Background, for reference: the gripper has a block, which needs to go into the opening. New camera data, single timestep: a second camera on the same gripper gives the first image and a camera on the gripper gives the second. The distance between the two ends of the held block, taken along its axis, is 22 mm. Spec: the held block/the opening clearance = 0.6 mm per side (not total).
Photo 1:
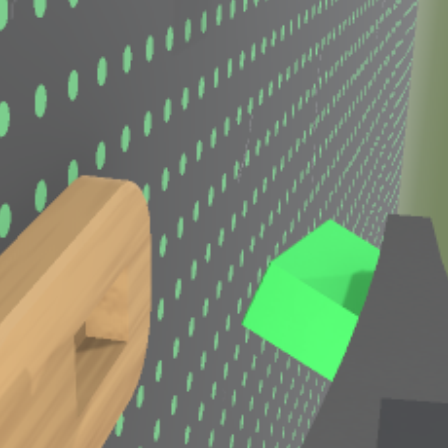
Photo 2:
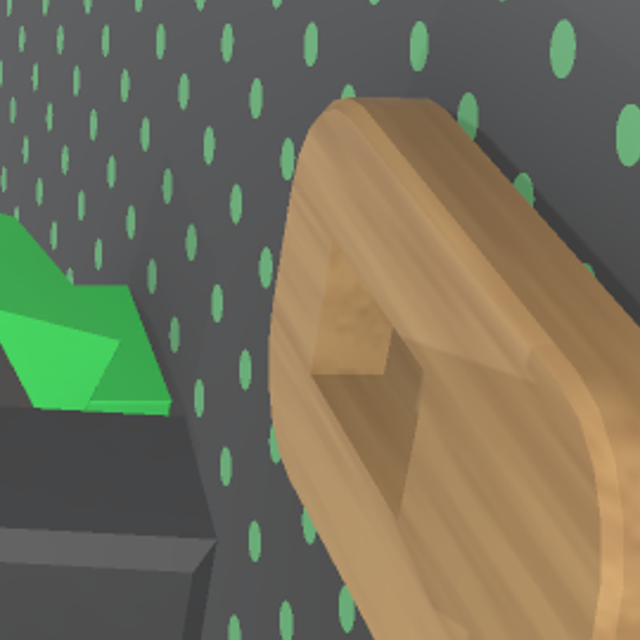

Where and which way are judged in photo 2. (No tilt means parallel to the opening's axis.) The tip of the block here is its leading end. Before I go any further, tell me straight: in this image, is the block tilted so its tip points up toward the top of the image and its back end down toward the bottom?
No
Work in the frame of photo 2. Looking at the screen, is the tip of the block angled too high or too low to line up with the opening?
Too low
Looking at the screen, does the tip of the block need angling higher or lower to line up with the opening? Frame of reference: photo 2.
Higher
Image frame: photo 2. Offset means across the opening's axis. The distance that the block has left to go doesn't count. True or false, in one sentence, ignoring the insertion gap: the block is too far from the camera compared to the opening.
True, it is too far from the camera.
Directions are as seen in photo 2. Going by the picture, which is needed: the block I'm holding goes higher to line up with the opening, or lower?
lower
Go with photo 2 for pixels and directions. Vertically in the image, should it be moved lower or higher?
Lower
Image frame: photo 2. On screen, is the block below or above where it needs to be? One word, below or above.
above
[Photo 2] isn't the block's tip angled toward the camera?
no
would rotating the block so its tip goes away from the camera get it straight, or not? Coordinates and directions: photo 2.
no
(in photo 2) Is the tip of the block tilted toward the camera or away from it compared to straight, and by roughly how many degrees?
Away from the camera, 22°
